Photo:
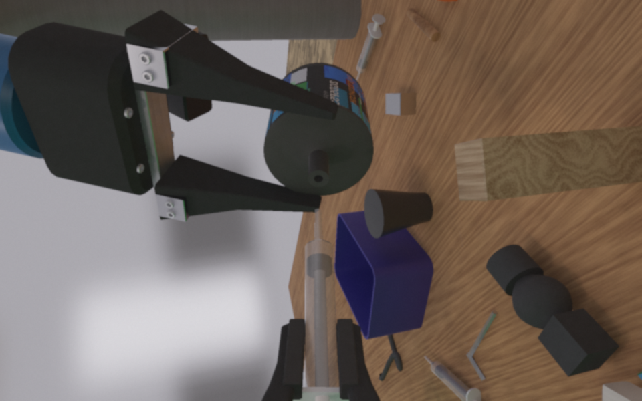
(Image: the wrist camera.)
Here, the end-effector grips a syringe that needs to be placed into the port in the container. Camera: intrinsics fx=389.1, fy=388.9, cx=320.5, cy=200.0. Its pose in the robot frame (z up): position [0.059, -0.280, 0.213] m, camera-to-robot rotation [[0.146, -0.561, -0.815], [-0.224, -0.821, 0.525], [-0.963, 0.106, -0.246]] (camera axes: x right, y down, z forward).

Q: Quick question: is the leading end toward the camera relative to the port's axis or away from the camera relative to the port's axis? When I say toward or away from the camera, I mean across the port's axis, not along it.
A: Away
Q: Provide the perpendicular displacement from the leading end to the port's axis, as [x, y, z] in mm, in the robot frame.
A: [1.1, 0.3, 0.1]
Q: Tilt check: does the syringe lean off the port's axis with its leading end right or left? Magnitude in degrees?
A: Left, 1°
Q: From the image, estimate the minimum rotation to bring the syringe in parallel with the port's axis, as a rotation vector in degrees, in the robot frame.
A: [-3, 2, 8]
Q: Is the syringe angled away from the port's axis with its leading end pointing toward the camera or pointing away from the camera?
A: Toward
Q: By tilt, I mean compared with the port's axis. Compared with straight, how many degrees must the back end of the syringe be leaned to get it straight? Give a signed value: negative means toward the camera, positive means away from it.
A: -9°
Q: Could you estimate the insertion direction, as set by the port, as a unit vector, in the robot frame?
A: [-0.24, 0.94, -0.25]
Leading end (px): x=318, y=210
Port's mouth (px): x=318, y=178
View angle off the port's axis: 38°
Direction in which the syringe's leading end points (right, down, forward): [-0.02, -0.77, 0.64]
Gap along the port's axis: 0.022 m
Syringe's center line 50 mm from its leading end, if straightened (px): x=317, y=302
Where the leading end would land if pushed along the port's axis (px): x=318, y=180
